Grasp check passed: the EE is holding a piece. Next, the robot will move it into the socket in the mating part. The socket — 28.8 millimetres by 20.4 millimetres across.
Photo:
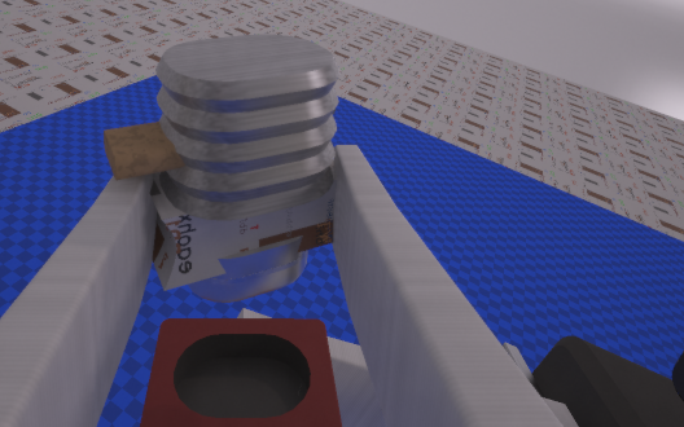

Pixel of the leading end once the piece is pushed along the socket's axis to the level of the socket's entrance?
x=243, y=364
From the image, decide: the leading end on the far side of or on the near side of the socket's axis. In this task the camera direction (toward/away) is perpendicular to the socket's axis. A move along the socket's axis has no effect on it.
far side
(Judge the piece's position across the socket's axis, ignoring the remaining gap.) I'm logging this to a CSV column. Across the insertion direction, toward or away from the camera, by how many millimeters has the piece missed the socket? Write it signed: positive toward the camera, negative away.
-2
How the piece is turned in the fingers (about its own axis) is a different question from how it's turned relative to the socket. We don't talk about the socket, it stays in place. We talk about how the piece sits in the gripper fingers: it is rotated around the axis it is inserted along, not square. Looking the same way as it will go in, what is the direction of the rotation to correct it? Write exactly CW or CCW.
CW
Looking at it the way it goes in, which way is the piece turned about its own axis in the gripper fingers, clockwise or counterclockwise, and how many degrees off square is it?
23° counterclockwise
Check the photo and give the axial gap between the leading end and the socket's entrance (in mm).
25 mm
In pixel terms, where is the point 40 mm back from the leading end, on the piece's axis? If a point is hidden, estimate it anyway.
x=248, y=80
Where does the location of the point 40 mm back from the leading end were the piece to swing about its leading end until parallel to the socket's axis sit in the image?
x=248, y=80
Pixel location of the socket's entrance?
x=242, y=372
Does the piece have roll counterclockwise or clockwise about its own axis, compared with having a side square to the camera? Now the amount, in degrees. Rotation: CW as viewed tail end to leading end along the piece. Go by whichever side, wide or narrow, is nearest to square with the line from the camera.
counterclockwise, 23 deg
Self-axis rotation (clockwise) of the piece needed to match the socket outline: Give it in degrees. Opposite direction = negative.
23
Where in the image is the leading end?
x=245, y=266
